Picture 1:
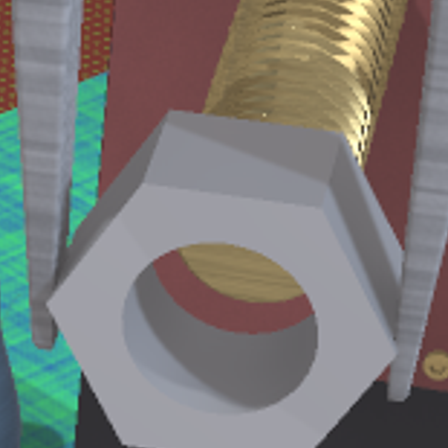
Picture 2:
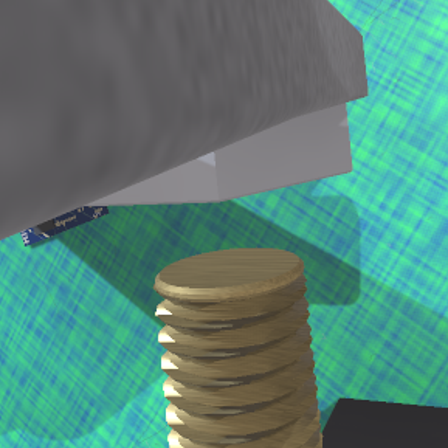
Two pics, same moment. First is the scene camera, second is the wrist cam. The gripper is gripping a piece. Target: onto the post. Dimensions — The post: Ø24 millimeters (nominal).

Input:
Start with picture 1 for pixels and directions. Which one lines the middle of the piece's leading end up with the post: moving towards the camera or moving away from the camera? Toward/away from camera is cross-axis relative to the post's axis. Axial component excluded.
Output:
away
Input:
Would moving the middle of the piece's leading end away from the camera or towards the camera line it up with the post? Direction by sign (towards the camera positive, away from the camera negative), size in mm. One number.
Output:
-5.0
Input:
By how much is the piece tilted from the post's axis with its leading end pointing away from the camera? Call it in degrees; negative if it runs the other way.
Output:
0.5
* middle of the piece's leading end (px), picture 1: [244, 251]
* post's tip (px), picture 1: [255, 230]
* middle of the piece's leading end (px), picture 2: [205, 179]
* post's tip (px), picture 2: [229, 265]
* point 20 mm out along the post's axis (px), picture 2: [216, 136]
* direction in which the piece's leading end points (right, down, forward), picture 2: [0.10, 0.99, -0.03]
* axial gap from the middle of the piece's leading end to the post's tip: 14.2 mm
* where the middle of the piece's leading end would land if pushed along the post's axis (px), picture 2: [214, 275]
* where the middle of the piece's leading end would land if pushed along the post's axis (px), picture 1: [260, 198]
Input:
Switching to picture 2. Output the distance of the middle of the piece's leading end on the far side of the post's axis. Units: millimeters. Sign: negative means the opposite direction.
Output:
-4.4
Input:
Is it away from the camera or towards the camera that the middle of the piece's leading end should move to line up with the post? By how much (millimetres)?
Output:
4.4 mm away
